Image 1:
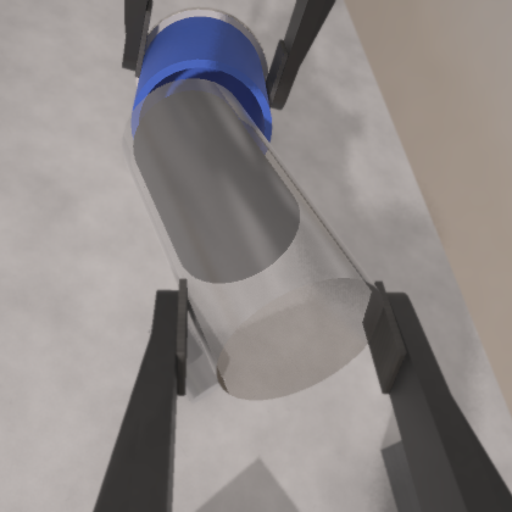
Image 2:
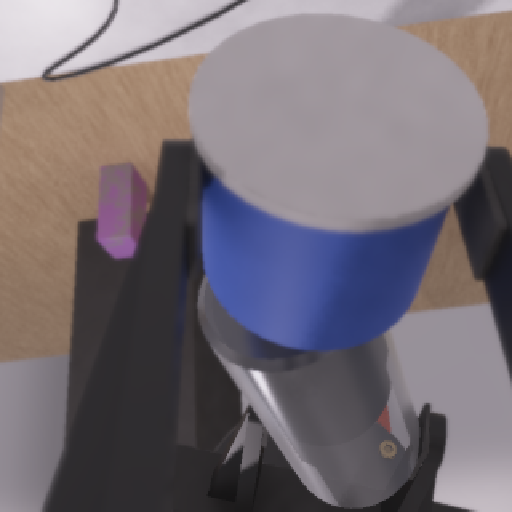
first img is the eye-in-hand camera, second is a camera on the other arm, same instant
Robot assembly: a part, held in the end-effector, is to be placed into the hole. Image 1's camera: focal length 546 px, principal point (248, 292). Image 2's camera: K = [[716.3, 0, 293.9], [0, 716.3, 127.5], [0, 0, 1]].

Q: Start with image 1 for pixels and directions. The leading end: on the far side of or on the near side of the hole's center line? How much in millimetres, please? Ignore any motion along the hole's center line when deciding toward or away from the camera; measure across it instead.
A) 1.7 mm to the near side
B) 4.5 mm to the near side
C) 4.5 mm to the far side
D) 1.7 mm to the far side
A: A

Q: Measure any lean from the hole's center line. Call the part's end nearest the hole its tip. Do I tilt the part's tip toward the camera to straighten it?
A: No.

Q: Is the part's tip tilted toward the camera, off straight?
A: Yes.

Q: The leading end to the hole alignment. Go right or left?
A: right

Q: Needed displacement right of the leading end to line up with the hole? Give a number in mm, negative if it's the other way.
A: 3.7
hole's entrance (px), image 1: (202, 130)
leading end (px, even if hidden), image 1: (184, 138)
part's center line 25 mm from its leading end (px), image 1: (225, 210)
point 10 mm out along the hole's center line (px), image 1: (202, 153)
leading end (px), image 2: (281, 283)
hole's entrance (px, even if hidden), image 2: (313, 249)
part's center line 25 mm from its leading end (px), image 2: (318, 361)
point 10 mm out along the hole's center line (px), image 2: (306, 288)
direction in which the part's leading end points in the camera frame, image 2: [-0.24, -0.69, -0.68]
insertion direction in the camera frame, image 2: [0.09, -0.71, -0.70]
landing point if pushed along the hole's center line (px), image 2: (285, 255)
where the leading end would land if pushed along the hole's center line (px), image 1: (185, 122)

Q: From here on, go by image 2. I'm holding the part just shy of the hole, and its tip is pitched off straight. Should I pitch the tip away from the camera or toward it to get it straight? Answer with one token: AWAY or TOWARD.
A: AWAY

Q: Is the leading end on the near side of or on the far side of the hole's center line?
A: near side

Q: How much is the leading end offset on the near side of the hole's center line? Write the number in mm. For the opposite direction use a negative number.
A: 1.6
